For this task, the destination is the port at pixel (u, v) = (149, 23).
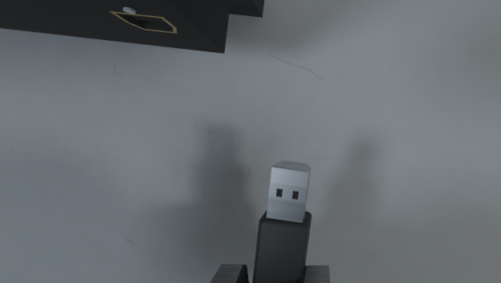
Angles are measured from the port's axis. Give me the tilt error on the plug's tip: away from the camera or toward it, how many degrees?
Toward the camera, 10.6°
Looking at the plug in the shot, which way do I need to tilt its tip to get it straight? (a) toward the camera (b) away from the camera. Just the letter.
b
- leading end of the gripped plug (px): (293, 165)
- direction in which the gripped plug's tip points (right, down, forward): [0.14, -0.98, -0.17]
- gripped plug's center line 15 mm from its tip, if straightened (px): (285, 231)
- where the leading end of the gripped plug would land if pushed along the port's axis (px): (306, 53)
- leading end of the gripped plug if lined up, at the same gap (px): (133, 148)
